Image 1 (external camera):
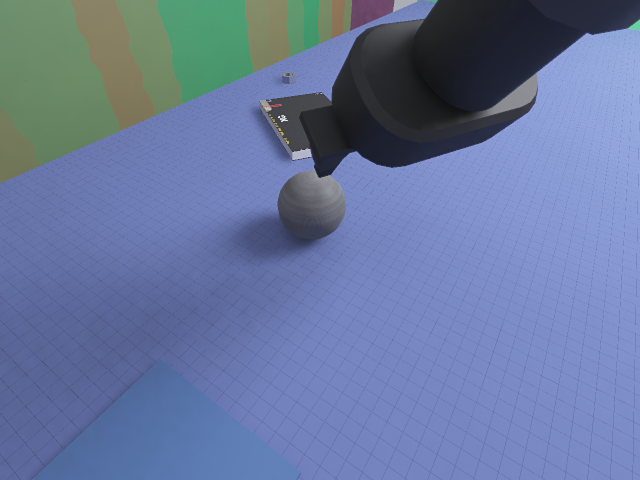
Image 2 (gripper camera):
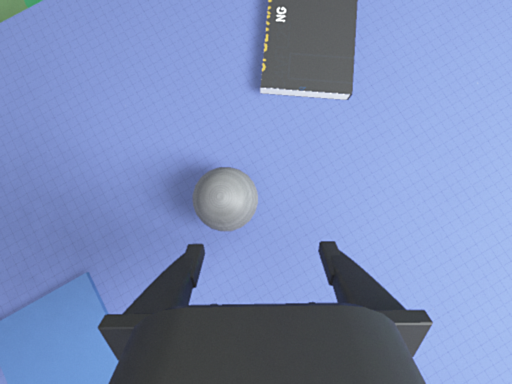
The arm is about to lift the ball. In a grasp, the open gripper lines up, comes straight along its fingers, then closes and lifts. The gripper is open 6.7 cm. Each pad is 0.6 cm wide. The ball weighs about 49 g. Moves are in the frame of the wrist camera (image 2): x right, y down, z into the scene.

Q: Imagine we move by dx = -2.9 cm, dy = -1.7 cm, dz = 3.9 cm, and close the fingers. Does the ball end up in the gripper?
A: No

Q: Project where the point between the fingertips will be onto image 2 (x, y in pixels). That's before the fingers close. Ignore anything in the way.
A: [222, 213]

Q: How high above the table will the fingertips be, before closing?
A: 4.5 cm

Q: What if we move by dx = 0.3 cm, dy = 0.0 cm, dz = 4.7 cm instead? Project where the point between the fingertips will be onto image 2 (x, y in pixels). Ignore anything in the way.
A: [263, 233]

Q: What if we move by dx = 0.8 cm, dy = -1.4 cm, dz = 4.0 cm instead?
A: [270, 216]

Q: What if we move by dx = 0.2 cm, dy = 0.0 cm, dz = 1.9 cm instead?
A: [264, 241]

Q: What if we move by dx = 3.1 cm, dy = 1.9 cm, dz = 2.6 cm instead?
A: [304, 265]

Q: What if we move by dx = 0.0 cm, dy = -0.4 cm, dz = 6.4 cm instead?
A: [259, 225]

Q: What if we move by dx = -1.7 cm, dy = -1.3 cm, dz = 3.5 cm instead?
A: [236, 218]

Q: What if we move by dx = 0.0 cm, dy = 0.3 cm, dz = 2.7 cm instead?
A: [260, 243]

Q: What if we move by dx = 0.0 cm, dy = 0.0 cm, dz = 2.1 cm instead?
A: [260, 240]
